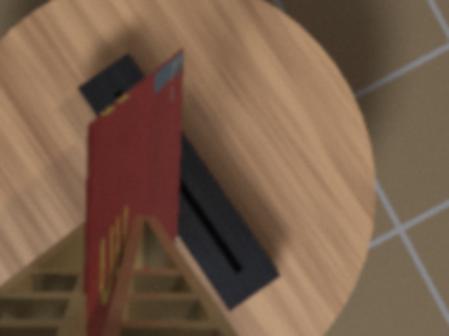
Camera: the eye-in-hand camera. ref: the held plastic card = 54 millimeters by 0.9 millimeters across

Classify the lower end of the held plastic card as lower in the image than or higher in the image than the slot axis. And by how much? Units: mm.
5.6 mm higher

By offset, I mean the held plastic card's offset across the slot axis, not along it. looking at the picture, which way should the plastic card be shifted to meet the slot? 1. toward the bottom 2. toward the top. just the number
1

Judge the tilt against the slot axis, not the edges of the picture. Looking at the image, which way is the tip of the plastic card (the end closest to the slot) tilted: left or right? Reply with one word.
right

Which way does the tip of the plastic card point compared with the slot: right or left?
Right
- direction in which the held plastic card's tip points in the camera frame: [0.12, -0.12, 0.99]
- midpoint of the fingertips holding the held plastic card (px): [123, 237]

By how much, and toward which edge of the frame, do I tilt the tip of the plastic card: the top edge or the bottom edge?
10° toward the bottom edge
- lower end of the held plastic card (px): [178, 164]
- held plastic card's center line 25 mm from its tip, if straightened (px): [173, 173]
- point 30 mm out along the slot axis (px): [172, 192]
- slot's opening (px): [178, 181]

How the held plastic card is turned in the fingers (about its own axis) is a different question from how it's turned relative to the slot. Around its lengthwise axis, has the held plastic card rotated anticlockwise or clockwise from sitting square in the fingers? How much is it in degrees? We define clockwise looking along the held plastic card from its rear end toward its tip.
2° clockwise
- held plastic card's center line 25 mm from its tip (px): [160, 195]
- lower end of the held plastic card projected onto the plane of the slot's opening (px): [181, 159]

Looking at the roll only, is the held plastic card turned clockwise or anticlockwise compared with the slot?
clockwise

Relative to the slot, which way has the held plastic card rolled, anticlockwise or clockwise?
clockwise
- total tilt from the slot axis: 12°
